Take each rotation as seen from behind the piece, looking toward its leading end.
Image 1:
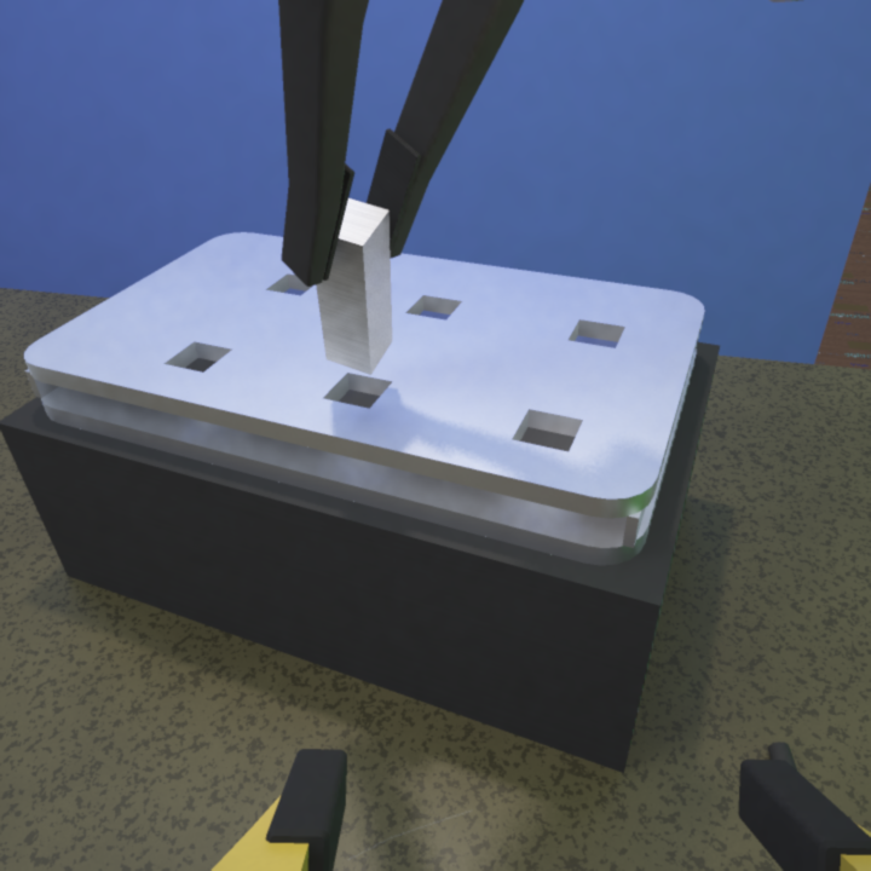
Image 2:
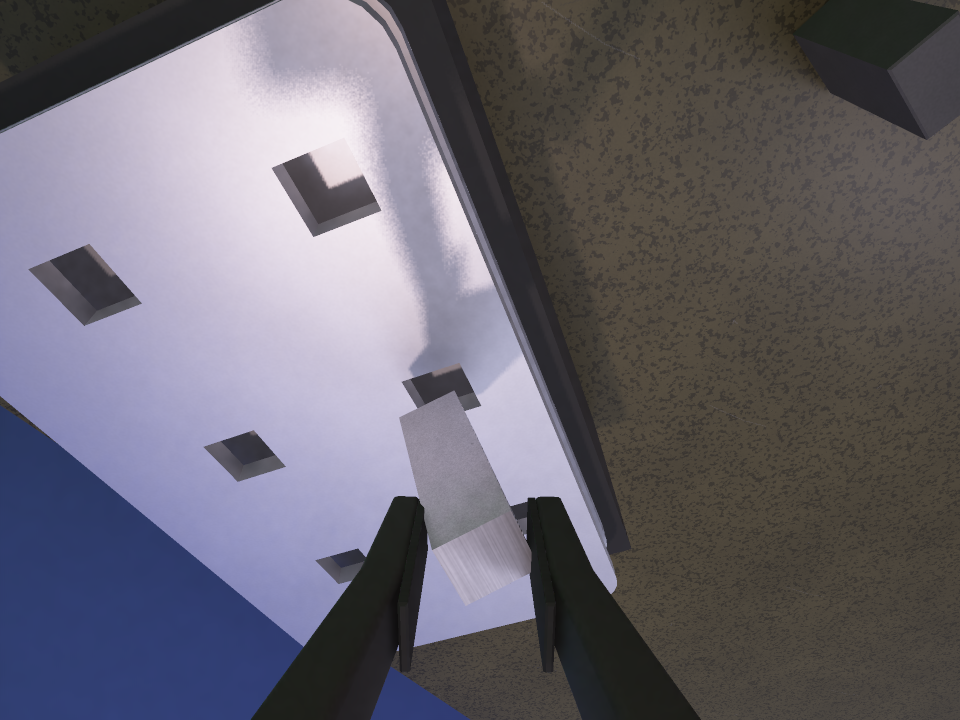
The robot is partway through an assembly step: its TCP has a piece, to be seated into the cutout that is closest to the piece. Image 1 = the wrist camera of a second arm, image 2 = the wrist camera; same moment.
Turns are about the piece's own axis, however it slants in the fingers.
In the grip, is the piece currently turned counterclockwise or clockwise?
counterclockwise
